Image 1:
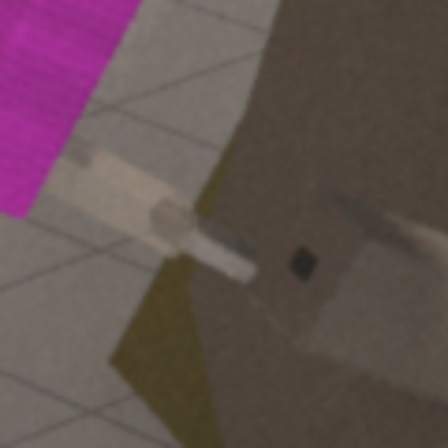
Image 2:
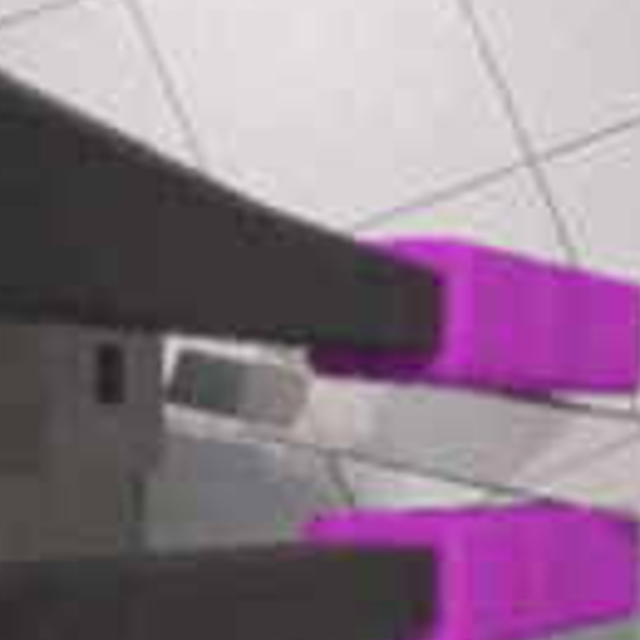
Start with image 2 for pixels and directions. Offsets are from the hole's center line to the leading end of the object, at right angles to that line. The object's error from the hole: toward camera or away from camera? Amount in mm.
Away from camera, 2 mm.
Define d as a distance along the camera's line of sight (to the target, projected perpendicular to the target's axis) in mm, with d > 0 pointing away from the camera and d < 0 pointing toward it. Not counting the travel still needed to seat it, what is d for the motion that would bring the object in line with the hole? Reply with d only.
-2
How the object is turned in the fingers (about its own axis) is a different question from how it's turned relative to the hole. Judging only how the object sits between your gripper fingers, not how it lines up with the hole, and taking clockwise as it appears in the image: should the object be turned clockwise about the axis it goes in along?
No
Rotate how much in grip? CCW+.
+14°
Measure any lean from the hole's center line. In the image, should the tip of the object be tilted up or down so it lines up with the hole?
down
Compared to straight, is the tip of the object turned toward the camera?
No
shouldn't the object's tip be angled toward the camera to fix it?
yes
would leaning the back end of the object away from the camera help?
yes
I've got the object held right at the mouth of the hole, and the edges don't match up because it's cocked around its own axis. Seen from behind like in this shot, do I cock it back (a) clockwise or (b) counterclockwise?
b
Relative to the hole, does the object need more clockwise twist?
No.
